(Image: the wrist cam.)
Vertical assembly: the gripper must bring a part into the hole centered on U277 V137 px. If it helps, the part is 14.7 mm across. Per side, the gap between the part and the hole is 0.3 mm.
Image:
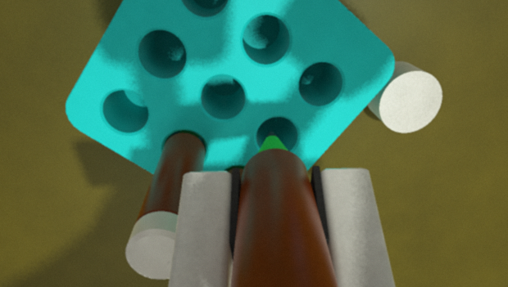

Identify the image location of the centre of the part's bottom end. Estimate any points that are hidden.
(271, 134)
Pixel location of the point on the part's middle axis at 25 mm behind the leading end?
(274, 167)
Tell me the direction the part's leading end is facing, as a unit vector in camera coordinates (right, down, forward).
[0.00, -0.43, 0.90]
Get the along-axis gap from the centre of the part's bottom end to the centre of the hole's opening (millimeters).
23
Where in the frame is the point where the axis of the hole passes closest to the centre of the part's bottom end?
(285, 165)
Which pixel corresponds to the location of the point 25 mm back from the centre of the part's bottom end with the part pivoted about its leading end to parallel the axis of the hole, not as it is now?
(281, 172)
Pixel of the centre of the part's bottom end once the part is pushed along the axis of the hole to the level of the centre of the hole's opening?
(265, 109)
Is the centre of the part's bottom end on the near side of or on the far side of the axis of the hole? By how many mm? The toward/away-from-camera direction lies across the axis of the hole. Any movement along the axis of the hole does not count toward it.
11 mm to the near side
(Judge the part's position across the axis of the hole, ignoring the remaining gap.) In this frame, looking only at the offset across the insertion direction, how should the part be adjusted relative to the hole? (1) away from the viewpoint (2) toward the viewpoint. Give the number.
1
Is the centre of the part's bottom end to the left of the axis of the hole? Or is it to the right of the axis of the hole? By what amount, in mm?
2 mm left
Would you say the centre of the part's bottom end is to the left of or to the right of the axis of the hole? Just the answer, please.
left
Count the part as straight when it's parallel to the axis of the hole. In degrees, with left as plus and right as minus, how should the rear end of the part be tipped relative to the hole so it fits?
-2.9°
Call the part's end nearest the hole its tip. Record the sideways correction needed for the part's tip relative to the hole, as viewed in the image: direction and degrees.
Left, 2.9°
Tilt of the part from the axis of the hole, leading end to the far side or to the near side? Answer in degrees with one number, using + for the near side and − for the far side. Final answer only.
-4.2
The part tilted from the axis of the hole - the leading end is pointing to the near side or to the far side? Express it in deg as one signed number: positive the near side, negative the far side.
-4.2
